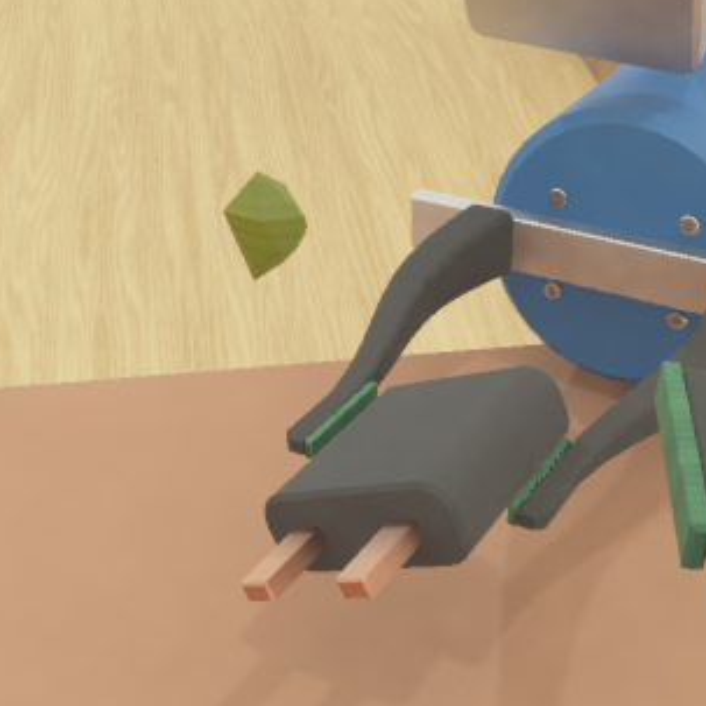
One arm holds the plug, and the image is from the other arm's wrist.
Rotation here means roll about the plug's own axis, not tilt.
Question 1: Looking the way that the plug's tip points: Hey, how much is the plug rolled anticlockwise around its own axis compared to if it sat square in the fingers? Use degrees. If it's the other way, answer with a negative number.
-24

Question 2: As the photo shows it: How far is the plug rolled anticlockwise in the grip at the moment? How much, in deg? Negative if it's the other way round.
24
